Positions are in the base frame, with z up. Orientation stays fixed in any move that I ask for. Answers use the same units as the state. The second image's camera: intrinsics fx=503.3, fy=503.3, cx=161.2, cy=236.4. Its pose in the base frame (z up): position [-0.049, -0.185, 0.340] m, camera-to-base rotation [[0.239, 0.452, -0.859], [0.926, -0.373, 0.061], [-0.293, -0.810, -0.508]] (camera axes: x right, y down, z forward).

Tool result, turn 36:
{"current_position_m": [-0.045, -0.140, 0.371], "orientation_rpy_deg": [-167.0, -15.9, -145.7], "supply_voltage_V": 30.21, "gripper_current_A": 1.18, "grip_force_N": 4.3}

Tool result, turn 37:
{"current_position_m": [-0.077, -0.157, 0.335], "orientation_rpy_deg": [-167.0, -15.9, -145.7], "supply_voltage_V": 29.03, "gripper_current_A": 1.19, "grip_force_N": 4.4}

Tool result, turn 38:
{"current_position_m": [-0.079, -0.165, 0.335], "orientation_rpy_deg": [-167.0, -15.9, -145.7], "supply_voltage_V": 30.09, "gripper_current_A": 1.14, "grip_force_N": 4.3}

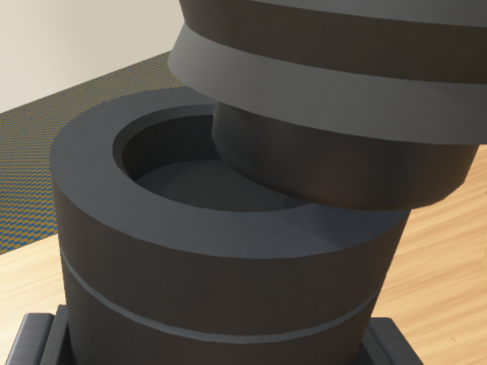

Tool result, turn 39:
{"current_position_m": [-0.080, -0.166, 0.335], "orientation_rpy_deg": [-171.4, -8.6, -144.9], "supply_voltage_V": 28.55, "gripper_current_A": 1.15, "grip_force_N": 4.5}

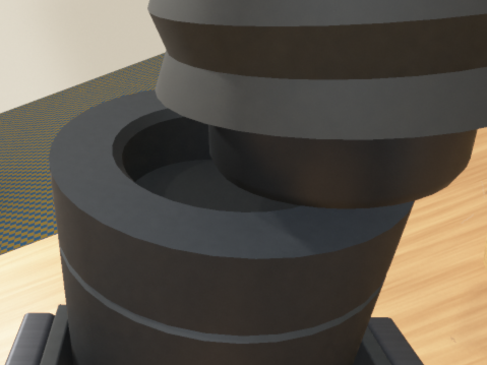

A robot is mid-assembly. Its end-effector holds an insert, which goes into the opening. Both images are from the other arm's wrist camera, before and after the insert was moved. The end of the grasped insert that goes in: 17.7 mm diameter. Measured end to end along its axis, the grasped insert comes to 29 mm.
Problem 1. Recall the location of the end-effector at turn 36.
[-0.045, -0.140, 0.371]

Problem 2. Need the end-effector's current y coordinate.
-0.166

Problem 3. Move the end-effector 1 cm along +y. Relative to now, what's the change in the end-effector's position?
[0.000, 0.010, 0.000]
